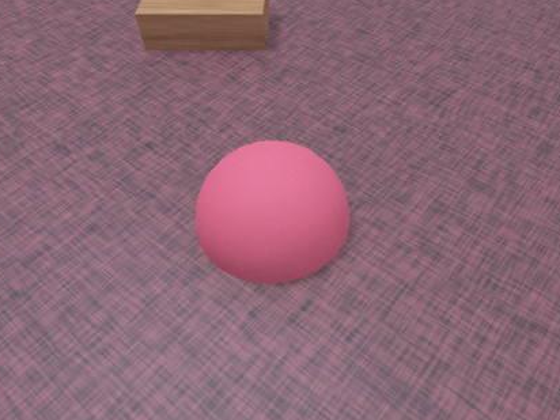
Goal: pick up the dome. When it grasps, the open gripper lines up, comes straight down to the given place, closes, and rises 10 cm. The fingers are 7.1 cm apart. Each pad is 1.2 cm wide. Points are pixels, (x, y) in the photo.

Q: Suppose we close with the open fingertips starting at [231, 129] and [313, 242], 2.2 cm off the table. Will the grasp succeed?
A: No.
